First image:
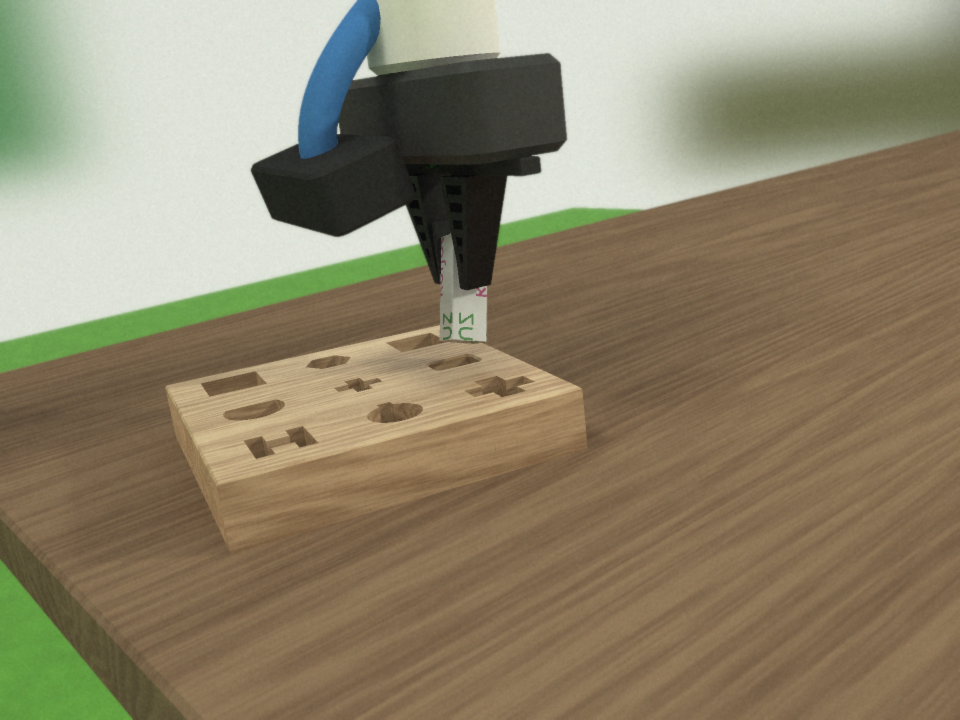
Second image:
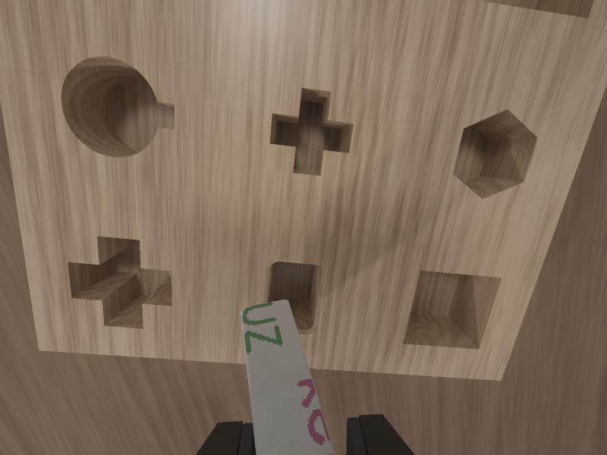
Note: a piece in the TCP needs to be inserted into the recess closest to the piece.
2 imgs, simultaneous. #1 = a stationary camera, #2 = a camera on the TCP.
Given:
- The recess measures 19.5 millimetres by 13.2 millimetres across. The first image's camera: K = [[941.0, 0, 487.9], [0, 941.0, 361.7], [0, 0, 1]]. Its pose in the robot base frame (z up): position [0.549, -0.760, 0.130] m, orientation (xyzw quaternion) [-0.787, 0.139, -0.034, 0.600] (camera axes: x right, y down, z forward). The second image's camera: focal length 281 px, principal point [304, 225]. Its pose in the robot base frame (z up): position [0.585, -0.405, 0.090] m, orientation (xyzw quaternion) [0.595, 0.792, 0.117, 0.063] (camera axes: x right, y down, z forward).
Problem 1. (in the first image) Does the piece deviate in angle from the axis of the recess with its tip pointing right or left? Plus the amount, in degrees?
left, 8.1 deg
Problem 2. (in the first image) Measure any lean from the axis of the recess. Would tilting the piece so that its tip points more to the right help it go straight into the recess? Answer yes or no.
yes
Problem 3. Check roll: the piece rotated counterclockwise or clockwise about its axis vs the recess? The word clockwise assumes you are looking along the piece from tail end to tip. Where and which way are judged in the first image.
counterclockwise
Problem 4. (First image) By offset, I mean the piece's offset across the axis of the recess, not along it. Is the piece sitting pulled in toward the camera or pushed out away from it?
Pulled in toward the camera, 4.4 mm.
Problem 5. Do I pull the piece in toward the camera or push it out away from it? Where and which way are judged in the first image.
Push it out away from the camera, 4.4 mm.
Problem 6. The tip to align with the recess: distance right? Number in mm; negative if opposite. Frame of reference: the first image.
-4.7
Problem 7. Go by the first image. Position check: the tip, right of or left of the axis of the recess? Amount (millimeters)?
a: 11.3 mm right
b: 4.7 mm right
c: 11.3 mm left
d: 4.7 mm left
b
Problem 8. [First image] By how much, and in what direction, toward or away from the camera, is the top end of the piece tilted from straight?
20.2° away from the camera
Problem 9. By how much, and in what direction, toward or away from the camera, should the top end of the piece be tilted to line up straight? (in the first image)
20.2° toward the camera
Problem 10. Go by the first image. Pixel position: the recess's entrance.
[454, 362]
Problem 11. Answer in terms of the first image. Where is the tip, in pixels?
[462, 341]
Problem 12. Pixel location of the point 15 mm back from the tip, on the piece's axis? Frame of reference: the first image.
[463, 304]
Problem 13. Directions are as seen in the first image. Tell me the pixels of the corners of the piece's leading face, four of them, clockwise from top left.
[438, 341], [451, 339], [487, 342], [474, 344]
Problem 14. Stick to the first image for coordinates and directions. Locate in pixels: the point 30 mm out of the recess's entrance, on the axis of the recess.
[444, 290]
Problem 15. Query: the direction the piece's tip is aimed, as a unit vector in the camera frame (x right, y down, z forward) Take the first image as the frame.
[-0.01, 1.00, -0.07]
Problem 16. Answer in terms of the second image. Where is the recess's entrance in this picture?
[292, 298]
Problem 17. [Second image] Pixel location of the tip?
[266, 327]
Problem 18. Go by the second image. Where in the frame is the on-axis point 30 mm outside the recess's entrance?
[292, 396]
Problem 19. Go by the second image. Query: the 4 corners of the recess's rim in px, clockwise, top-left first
[270, 261], [322, 266], [313, 332], [264, 329]
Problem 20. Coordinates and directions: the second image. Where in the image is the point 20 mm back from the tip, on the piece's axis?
[284, 421]
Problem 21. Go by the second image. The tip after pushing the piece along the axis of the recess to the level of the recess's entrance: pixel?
[269, 306]
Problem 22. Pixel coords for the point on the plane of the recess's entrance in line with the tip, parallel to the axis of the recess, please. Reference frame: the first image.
[465, 363]
